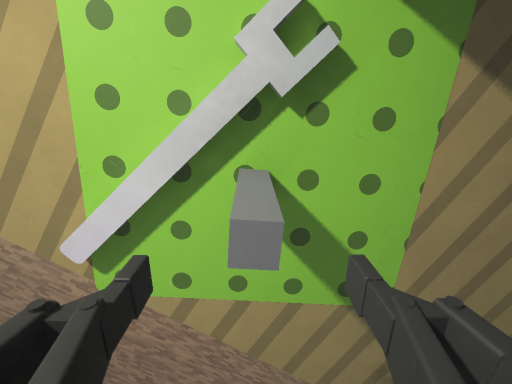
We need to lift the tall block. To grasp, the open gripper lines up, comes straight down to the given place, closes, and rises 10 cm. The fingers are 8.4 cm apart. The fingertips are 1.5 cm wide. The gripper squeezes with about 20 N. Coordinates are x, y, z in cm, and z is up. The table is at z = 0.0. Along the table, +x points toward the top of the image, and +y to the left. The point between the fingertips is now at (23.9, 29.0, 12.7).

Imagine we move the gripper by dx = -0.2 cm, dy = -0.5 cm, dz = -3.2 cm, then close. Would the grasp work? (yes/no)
yes

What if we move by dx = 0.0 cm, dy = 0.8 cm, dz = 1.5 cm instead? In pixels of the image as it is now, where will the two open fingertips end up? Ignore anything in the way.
(113, 299) and (339, 297)

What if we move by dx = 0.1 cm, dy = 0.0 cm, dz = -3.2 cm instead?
(173, 235) and (325, 235)

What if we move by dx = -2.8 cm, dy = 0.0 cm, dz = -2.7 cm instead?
(175, 286) and (323, 285)

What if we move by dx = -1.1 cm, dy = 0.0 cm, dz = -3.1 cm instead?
(175, 256) and (323, 256)

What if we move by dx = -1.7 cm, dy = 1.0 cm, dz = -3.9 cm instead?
(162, 258) and (302, 257)

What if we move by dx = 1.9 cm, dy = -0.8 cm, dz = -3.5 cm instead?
(185, 203) and (340, 203)

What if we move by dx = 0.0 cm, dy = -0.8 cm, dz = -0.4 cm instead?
(172, 267) and (359, 266)

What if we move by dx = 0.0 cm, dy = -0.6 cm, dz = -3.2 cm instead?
(185, 237) and (336, 237)
